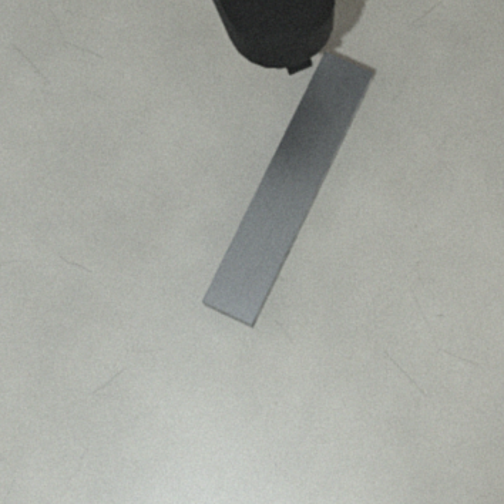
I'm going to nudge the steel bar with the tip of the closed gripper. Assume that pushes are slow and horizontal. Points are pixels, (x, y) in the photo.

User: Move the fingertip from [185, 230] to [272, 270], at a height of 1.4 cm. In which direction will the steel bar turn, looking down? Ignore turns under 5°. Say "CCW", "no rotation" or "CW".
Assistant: CCW
